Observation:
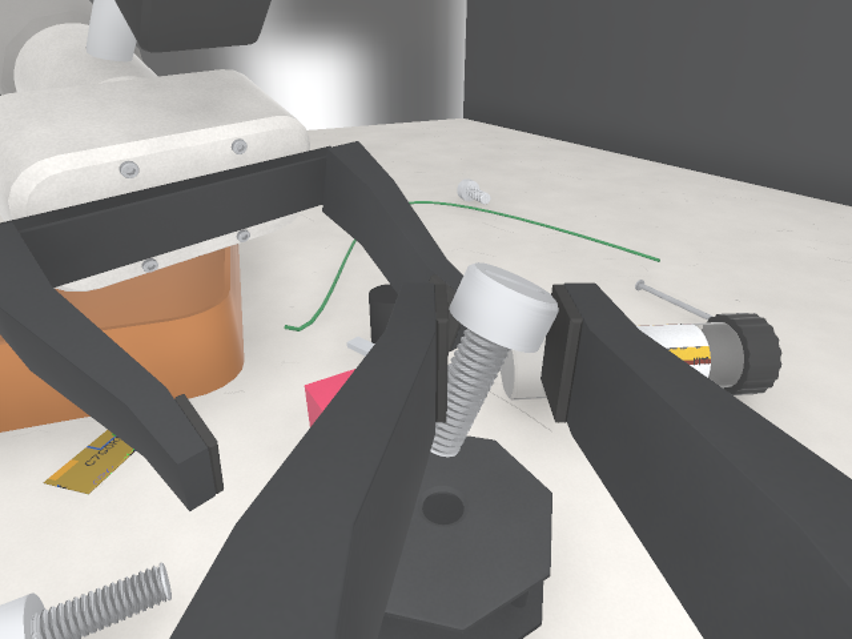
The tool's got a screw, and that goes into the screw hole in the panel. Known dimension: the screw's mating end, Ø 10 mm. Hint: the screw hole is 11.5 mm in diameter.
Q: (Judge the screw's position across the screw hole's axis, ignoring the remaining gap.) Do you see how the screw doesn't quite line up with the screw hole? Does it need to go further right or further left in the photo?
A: It needs to go further right.

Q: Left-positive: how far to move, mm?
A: -1.7 mm

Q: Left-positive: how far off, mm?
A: 1.7 mm

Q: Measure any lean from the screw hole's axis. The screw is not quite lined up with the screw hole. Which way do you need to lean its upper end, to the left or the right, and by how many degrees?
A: To the left, 22.4°

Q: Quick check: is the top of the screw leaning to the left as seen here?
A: No.

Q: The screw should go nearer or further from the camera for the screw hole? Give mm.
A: Further, 16.9 mm.

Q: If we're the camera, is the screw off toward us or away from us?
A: toward us

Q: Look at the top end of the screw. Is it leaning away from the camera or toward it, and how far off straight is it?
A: Away from the camera, 10.3 degrees

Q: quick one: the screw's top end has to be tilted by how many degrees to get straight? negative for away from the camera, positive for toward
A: +10.3°

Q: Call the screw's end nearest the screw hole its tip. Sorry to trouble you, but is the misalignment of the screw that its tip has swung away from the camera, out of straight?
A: No
